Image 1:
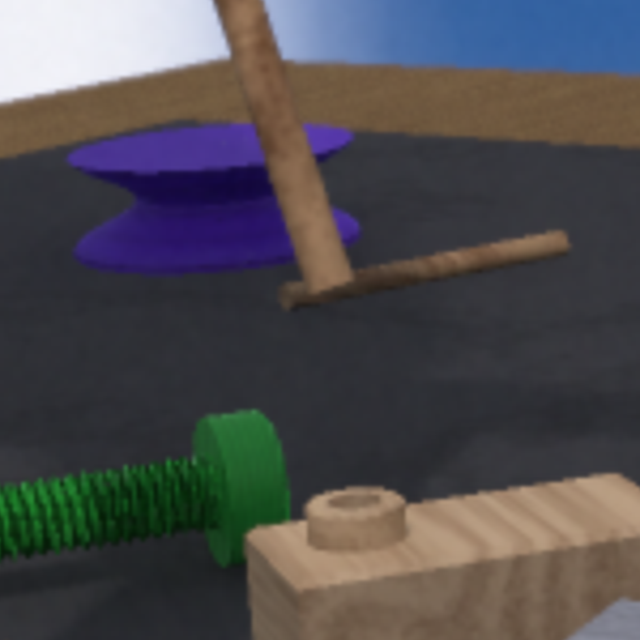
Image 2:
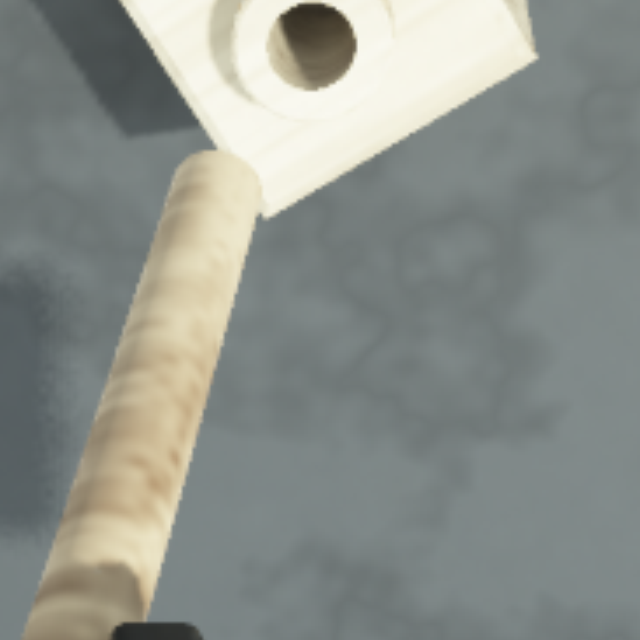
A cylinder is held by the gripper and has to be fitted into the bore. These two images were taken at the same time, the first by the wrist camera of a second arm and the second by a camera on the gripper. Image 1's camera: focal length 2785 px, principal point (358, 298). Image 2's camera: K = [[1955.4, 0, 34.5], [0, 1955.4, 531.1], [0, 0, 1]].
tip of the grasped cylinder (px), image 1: (331, 286)
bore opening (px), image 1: (354, 501)
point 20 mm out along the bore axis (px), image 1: (342, 336)
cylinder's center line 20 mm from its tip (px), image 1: (278, 126)
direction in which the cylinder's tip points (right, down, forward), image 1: [0.31, 0.95, 0.04]
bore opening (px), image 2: (311, 46)
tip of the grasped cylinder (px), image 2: (217, 188)
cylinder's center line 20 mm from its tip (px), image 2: (156, 392)
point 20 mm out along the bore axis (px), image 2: (296, 128)
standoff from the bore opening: 25.0 mm
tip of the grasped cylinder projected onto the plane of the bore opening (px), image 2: (247, 78)
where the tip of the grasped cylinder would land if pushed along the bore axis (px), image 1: (346, 489)
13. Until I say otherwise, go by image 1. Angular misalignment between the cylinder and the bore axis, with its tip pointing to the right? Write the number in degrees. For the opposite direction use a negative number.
14
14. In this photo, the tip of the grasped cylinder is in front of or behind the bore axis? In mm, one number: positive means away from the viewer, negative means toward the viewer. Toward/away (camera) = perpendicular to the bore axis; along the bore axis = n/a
5.1
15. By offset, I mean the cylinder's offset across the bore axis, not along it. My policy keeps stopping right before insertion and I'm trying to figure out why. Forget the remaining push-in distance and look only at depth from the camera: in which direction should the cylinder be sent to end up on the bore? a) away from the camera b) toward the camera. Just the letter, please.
b
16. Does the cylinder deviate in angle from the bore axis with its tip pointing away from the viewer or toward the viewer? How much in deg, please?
10 degrees toward
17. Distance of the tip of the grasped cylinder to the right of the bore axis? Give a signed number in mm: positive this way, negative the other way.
-0.9
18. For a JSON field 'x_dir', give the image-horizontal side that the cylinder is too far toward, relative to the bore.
left
